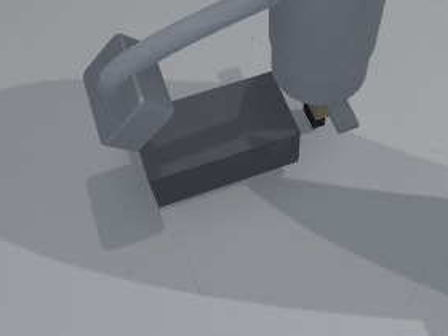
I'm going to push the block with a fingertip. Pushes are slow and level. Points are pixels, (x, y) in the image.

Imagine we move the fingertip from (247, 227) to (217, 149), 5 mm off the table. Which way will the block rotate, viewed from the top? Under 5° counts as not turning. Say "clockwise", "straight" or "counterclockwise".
straight
